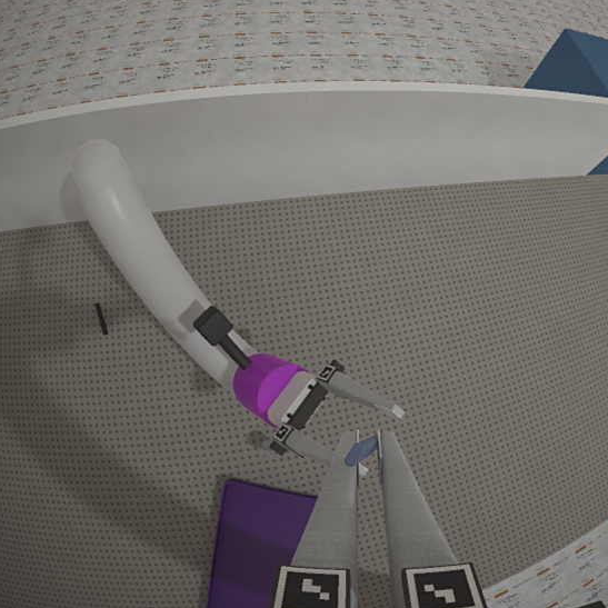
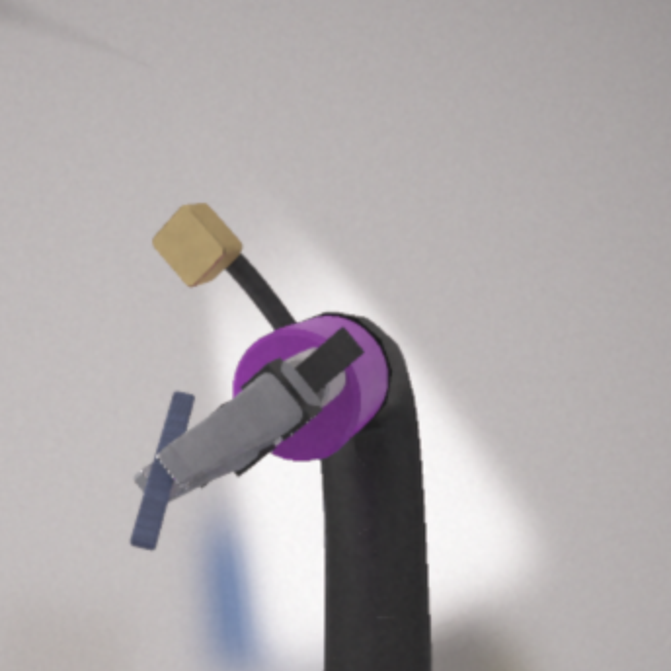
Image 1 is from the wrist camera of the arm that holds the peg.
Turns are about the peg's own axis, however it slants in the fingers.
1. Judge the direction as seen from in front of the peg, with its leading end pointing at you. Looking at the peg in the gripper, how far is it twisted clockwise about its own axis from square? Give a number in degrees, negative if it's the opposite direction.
-31

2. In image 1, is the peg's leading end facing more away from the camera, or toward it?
away

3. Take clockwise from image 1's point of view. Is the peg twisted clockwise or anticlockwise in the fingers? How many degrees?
clockwise, 31°
